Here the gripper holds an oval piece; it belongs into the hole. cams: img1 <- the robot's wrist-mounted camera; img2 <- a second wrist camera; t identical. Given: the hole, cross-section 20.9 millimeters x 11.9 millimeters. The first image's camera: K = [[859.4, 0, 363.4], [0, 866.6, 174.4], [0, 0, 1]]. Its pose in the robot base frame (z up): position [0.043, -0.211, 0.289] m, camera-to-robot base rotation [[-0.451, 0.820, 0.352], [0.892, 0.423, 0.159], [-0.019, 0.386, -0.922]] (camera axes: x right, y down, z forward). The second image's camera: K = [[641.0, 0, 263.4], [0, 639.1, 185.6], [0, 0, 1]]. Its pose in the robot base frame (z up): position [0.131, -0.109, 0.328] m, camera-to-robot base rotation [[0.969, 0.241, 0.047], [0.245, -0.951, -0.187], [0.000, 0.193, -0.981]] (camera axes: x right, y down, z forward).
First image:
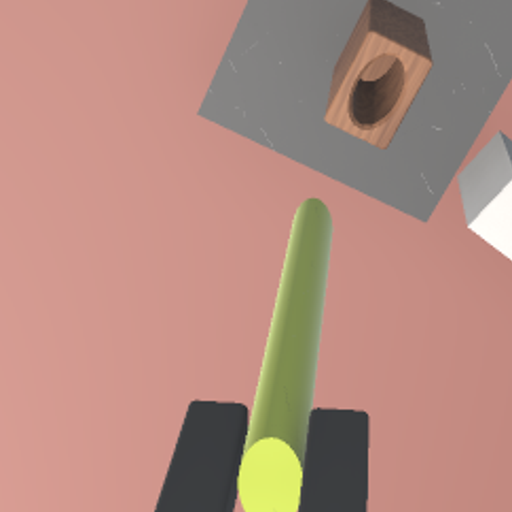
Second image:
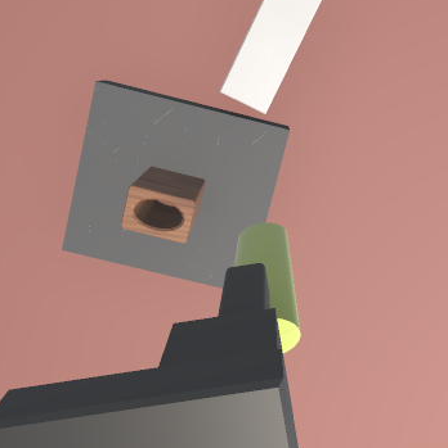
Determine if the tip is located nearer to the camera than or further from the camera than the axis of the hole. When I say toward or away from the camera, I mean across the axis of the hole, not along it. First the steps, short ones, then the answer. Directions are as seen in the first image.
The first image: tip at (312, 230), hole at (378, 91)
The second image: tip at (262, 236), hole at (157, 214)
Let g be the gap along the axis, d the offset away from the first image's camera, and s the offset to the right in the first image
s ≈ -13.9 mm
In the first image it looks 39.2 mm out along the axis: 0.3 g + 0.95 d + 0.1 s = 39.2
In the second image it looks -16.5 mm out along the axis: 0.29 g - 0.63 d - 0.72 s = -16.5
Solving: g = 0.8 mm, d = 42.5 mm
So: Further
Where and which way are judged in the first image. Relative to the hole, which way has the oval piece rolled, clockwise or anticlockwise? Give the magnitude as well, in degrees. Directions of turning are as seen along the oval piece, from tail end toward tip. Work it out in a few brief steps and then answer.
Across its tip, its midline runs from (292, 229) to (332, 232)
Matched to the hole, that would run from (294, 222) to (330, 239)
So it's rolled about 23° anticlockwise
So: Anticlockwise, 23 degrees
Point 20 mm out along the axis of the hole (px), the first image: (377, 116)
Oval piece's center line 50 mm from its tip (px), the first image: (296, 328)
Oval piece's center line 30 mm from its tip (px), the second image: (262, 258)
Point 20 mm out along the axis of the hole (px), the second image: (149, 226)
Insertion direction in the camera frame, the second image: [0.00, -0.19, 0.98]
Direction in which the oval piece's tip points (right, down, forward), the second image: [0.00, -0.19, 0.98]
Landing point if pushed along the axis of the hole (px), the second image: (262, 235)
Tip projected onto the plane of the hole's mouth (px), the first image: (312, 229)
